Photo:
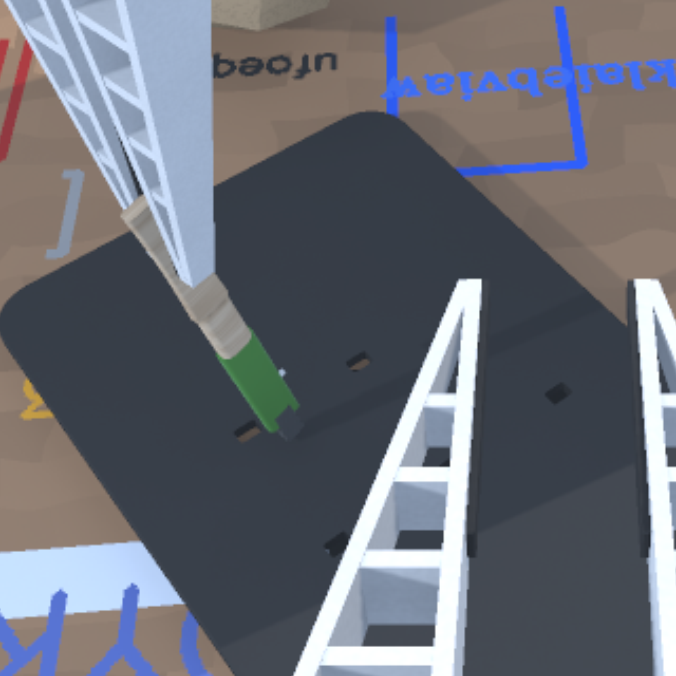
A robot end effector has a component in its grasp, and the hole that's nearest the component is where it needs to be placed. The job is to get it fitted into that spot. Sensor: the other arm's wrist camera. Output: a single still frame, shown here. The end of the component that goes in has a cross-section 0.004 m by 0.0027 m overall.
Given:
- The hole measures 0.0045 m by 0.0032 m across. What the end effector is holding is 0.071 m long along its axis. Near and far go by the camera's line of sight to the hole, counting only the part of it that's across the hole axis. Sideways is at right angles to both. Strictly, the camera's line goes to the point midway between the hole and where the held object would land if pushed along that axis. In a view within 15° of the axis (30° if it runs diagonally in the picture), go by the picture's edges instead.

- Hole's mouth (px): (247, 431)
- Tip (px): (291, 430)
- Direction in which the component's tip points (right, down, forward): [0.14, 0.57, 0.81]
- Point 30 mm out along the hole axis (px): (217, 331)
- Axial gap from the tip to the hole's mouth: 1.4 mm
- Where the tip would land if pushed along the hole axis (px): (293, 434)
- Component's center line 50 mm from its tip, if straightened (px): (244, 250)
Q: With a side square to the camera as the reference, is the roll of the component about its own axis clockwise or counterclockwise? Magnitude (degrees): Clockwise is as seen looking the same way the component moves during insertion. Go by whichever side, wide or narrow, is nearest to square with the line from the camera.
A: Unclear from this view: somewhere between 8° counterclockwise and 37° counterclockwise. I'd look again from closer, or from another side.
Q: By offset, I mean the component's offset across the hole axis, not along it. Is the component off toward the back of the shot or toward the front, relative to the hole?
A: Toward the front
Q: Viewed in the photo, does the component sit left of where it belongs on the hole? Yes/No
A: No
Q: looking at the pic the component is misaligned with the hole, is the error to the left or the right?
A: to the right
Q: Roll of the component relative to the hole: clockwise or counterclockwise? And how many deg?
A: Hard to tell from this view: somewhere between 2° counterclockwise and 30° counterclockwise. A closer look or another angle would help.
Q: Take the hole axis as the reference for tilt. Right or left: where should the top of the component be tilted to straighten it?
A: right
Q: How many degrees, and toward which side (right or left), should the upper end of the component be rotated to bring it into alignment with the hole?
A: 10° to the right
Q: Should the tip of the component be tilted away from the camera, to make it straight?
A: No
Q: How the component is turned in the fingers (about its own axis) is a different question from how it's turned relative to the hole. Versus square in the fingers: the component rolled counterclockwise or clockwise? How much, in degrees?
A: Can't tell exactly from this view: probably between 16° clockwise and 12° counterclockwise. I'd look again from closer, or from another side.
